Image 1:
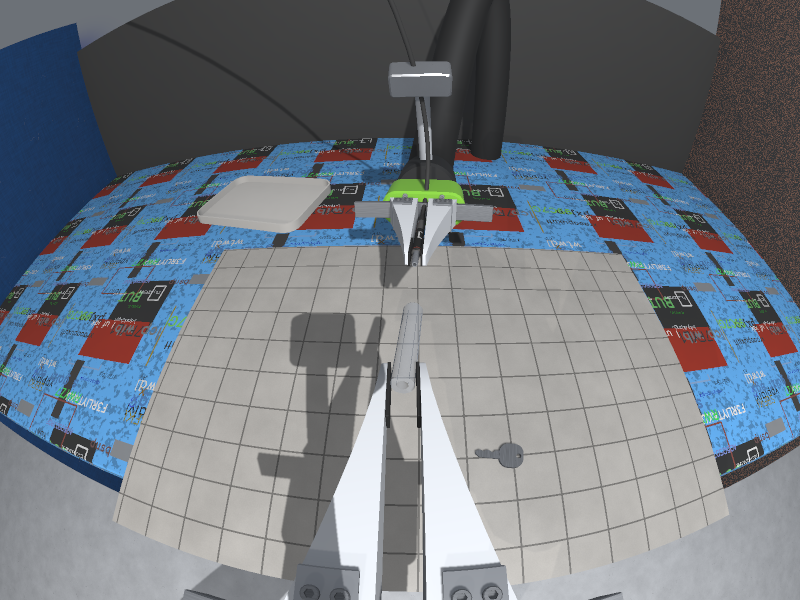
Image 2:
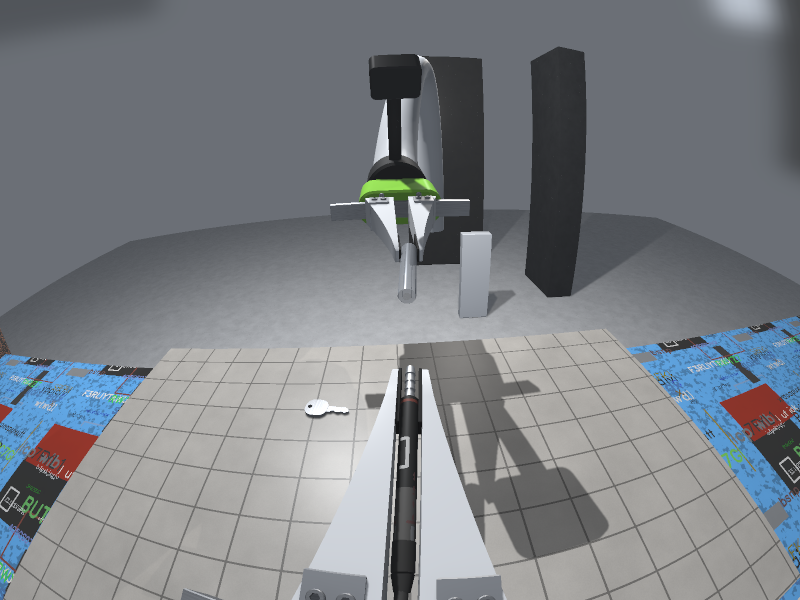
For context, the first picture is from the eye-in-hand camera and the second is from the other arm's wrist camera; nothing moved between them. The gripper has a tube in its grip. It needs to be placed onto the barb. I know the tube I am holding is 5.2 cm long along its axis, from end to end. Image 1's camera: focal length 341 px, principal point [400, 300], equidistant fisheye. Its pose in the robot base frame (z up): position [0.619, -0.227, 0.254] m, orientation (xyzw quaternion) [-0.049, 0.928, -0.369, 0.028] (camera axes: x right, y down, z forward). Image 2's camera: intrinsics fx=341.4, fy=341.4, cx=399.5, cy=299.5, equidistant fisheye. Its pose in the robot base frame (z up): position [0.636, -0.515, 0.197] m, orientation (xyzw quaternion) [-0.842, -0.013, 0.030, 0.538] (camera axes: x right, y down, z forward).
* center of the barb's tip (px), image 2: [410, 368]
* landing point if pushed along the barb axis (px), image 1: [419, 264]
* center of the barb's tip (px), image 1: [414, 264]
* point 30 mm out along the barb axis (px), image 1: [410, 288]
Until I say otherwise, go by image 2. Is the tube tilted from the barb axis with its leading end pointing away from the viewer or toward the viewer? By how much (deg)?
0°
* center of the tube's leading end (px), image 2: [406, 296]
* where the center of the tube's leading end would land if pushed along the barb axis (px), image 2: [403, 367]
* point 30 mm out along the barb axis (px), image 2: [411, 322]
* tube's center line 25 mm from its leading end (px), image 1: [408, 341]
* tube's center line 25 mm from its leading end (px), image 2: [408, 271]
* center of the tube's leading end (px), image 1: [413, 310]
